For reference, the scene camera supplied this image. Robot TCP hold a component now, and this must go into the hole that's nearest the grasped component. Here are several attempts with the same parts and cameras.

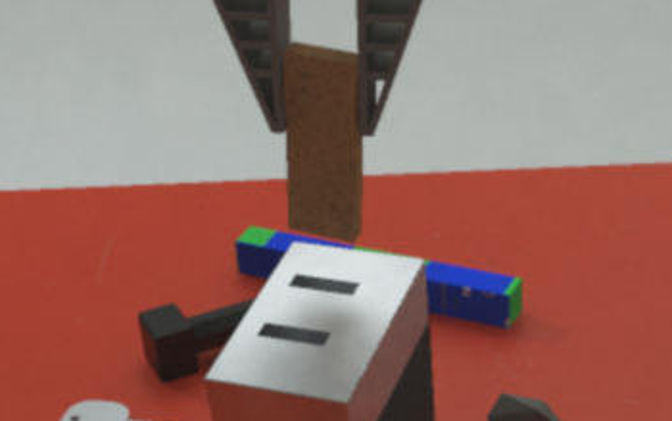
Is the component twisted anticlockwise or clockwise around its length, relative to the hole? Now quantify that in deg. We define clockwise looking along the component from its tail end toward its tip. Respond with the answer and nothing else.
Clockwise, 1 deg
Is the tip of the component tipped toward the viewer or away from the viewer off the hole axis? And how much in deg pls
Away, 1 deg
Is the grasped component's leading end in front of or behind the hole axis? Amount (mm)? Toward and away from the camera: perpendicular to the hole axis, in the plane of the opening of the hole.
0 mm
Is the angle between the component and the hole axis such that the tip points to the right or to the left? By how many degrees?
Left, 5 deg

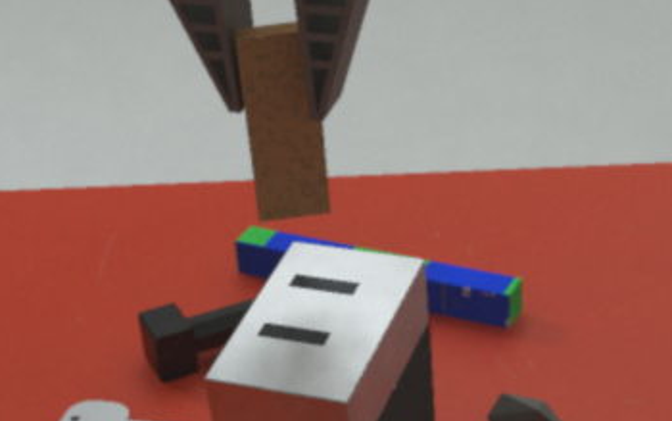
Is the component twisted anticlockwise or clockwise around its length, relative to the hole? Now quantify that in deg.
Anticlockwise, 26 deg
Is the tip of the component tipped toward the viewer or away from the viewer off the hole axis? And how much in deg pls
0 deg
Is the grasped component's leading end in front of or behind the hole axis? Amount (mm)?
In front, 2 mm
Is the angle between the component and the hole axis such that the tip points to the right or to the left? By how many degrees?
Left, 1 deg
